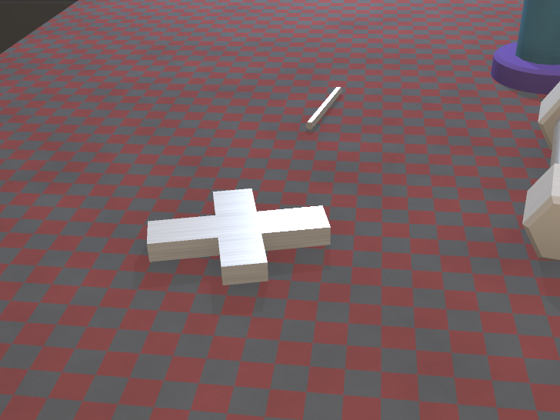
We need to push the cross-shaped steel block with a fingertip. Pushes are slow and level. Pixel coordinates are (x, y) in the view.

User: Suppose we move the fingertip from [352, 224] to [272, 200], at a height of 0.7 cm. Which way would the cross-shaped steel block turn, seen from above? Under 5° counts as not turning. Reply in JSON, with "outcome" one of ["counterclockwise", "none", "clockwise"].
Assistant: {"outcome": "counterclockwise"}
